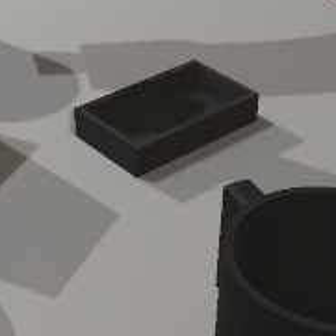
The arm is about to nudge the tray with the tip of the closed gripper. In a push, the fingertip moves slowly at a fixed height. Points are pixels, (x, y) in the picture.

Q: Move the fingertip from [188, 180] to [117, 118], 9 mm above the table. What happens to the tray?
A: It slides, and turns clockwise by about 45° (seen from above).
